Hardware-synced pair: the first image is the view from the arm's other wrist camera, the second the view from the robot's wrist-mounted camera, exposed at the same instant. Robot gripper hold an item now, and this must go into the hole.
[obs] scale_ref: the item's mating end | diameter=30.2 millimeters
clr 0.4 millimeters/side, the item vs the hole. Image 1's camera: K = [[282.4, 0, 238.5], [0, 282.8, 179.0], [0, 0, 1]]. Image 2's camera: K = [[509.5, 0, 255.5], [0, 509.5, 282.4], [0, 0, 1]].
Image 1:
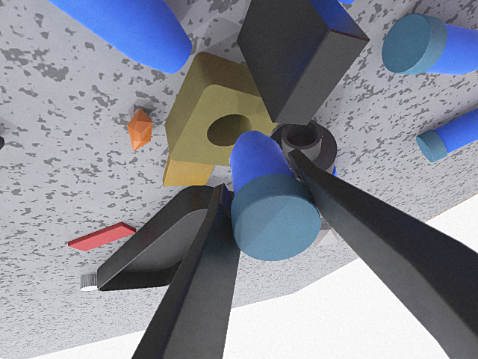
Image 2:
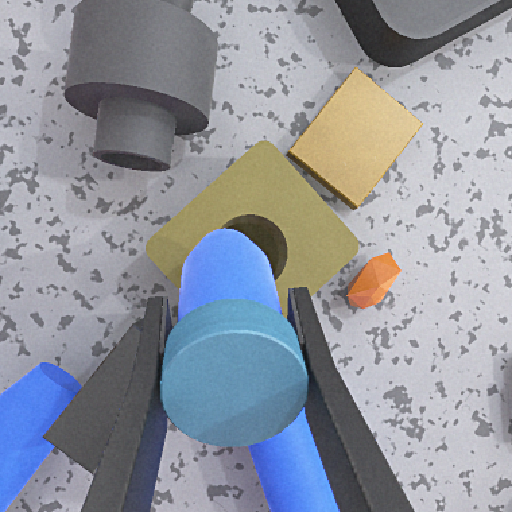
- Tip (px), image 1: (252, 146)
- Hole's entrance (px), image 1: (229, 131)
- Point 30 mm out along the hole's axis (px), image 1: (241, 167)
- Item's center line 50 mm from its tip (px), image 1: (265, 191)
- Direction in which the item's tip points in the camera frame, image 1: [-0.09, -0.53, 0.84]
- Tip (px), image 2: (225, 255)
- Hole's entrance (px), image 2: (250, 252)
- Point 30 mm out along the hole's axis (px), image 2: (257, 246)
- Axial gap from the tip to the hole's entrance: 19.7 mm
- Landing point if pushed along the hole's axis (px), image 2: (223, 257)
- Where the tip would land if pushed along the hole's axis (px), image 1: (243, 122)
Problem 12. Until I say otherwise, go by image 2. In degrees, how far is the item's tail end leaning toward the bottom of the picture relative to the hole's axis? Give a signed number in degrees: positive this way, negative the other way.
28
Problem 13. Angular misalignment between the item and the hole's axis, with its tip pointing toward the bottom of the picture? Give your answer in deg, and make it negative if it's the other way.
-28
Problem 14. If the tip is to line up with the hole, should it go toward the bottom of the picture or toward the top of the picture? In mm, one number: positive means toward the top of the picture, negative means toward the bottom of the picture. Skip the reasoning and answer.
2.3
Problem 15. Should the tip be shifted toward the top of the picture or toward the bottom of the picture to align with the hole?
Up
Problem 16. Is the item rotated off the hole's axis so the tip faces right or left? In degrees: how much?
0 deg
